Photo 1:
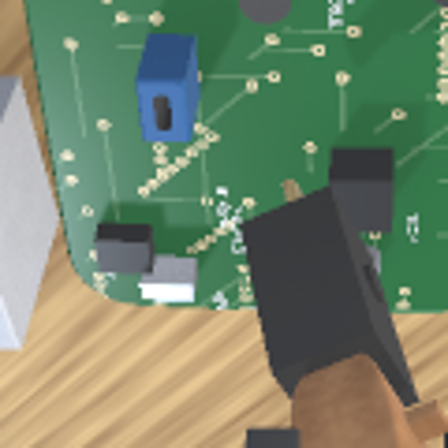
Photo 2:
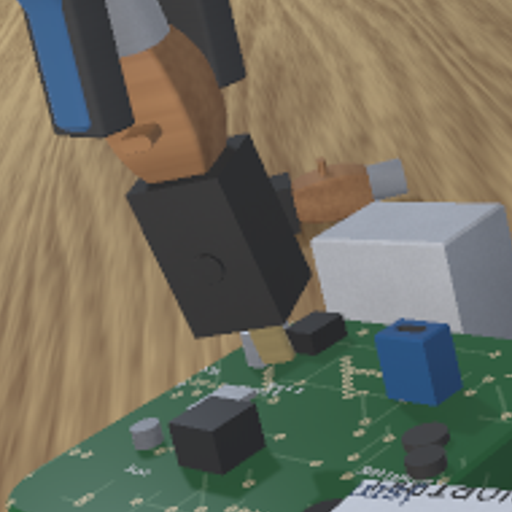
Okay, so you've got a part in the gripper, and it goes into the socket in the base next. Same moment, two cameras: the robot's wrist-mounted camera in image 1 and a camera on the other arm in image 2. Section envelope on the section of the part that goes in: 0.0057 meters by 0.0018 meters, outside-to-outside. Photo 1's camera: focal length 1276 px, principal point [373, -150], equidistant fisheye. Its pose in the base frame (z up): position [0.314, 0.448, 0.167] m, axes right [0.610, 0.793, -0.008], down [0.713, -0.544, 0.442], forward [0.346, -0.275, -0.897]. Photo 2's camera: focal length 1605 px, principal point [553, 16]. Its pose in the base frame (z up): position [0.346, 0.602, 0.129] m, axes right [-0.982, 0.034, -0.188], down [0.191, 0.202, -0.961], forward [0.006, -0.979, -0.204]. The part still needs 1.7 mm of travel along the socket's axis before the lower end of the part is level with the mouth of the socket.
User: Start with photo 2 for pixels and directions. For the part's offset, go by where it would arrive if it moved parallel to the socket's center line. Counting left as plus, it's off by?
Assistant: 21.0 mm
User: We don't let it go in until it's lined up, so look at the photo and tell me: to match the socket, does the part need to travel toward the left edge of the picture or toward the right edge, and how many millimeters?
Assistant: Toward the right edge, 21.0 mm
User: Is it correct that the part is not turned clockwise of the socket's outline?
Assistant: Yes
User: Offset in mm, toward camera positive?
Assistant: 2.7 mm
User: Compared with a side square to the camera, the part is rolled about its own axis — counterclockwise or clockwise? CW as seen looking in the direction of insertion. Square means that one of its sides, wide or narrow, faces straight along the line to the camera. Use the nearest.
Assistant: Clockwise
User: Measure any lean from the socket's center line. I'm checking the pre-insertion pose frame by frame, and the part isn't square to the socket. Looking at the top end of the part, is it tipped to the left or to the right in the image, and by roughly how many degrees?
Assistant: To the left, about 9.4°
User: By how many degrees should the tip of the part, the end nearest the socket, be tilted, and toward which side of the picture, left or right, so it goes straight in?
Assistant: 9.4° to the left
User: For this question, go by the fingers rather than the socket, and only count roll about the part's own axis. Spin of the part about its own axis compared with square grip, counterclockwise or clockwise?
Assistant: Counterclockwise
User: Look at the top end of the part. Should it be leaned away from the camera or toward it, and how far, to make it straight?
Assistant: Away from the camera, 8.9 degrees
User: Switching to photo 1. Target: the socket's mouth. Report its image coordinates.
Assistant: [162, 113]
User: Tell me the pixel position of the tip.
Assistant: [294, 191]
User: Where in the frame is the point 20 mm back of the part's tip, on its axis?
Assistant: [321, 293]
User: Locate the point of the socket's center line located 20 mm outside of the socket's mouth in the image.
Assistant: [139, 213]
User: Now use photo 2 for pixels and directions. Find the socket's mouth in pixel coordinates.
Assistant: [411, 328]
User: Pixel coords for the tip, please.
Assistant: [279, 359]
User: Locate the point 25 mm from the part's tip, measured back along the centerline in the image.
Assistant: [217, 226]
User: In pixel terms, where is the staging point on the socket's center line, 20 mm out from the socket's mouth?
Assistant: [384, 211]
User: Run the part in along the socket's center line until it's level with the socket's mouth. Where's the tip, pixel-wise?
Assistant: [281, 369]
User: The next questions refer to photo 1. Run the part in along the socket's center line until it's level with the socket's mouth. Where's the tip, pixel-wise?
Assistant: [295, 183]
